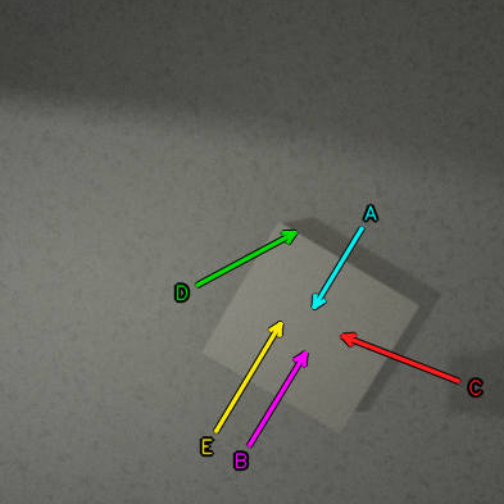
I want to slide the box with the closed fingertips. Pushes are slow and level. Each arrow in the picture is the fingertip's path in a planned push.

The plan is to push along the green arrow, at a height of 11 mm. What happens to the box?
It slides, and turns clockwise by about 25° (seen from above).
